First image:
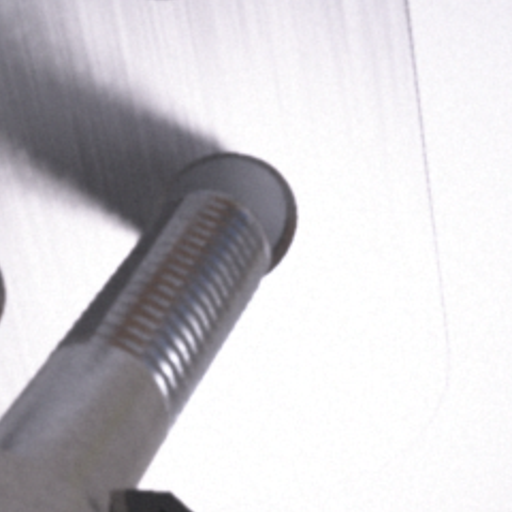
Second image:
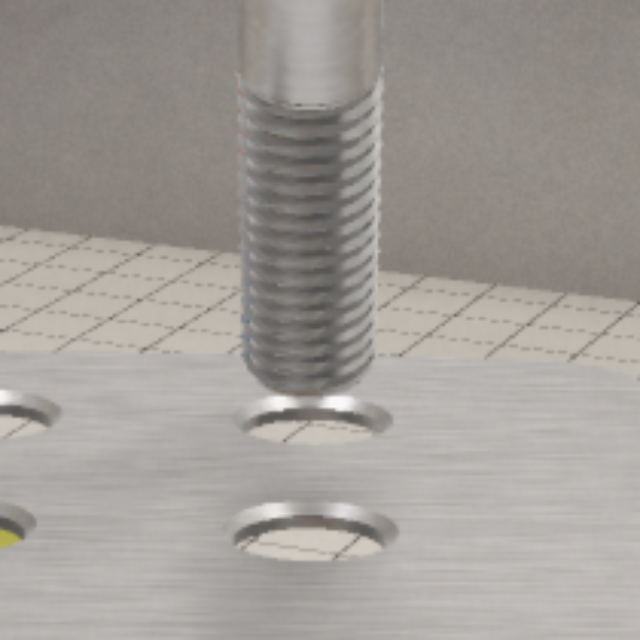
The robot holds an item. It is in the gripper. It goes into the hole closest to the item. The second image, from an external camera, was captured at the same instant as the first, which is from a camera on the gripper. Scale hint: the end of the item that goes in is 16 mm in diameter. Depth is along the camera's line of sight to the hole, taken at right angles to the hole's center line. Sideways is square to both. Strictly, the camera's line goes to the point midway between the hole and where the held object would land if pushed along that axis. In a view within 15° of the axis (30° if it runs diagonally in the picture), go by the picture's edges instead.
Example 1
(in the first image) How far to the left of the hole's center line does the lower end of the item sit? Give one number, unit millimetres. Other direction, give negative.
2.7
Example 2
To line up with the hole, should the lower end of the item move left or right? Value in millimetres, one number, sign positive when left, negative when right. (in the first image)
-2.7
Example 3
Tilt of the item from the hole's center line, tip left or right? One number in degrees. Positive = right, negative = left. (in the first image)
23.7
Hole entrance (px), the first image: (225, 224)
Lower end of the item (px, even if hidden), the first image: (211, 247)
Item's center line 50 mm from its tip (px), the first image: (71, 450)
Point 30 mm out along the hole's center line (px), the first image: (262, 313)
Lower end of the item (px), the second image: (308, 358)
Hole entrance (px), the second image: (312, 418)
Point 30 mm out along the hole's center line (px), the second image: (317, 168)
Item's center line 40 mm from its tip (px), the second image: (310, 74)
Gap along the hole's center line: 8.3 mm
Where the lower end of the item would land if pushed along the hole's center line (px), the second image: (307, 426)
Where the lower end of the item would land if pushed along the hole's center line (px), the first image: (202, 225)
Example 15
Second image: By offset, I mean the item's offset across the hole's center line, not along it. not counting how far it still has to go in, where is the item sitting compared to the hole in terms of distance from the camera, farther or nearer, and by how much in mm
nearer, 2.9 mm
